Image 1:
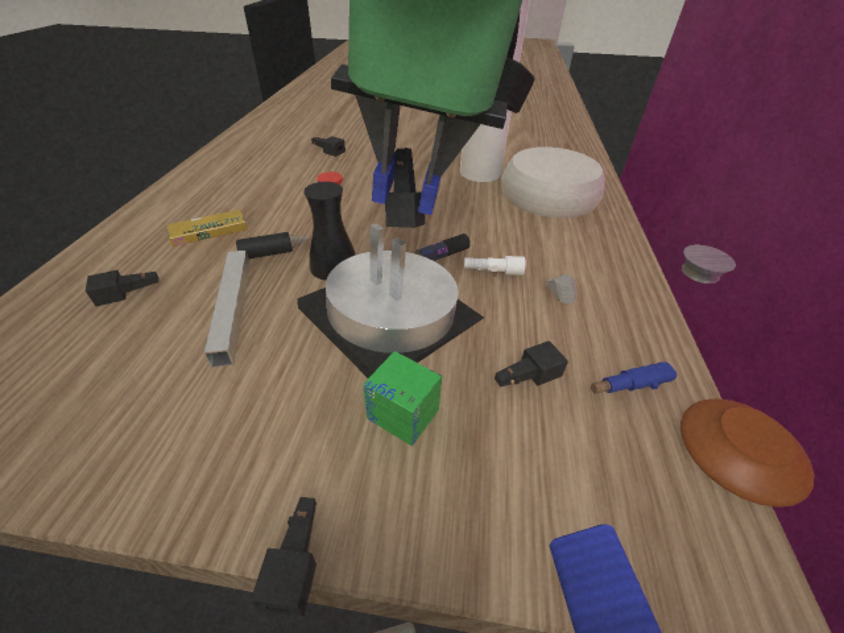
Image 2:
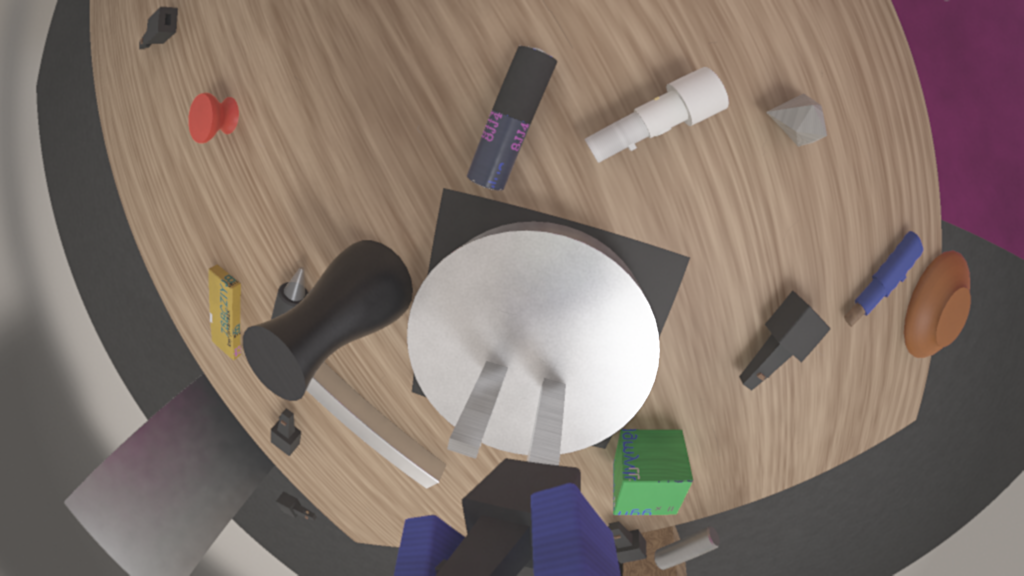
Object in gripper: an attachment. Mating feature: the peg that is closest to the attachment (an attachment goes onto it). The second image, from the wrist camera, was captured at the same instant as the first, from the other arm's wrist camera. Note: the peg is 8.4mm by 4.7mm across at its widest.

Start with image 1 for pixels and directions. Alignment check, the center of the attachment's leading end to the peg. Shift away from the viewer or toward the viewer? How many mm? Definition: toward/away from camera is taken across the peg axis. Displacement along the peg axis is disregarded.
Toward, 2.6 mm
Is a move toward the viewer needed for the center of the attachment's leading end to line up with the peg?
Yes
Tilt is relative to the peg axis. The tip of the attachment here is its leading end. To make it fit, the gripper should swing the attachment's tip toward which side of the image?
Left
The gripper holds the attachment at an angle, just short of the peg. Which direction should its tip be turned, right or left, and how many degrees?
Left, 6 degrees
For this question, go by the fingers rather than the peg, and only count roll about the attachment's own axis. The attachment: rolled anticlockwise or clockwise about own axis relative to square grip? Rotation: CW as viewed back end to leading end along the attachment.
Clockwise
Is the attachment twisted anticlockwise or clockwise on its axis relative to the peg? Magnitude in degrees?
Anticlockwise, 23°
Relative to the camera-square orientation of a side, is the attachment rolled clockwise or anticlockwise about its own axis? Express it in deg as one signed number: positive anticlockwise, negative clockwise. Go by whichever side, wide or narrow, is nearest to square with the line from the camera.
-26
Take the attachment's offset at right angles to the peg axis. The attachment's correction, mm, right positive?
-3.2 mm
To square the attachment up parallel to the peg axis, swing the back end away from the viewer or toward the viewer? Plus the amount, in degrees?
Toward, 20°
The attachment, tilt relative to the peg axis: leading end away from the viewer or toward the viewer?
Toward
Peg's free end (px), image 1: [399, 241]
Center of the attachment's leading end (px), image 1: [405, 225]
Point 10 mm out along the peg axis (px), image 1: [400, 227]
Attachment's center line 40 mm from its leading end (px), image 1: [404, 156]
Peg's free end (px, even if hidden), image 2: [541, 471]
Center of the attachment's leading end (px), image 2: [542, 489]
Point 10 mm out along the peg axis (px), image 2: [536, 498]
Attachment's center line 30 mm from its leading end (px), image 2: [481, 567]
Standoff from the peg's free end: 10.0 mm
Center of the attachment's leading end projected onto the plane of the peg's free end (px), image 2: [546, 462]
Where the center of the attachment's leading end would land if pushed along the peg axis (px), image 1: [404, 239]
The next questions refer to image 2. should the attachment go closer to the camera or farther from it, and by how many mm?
farther from the camera, 4.0 mm
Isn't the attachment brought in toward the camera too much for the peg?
Yes
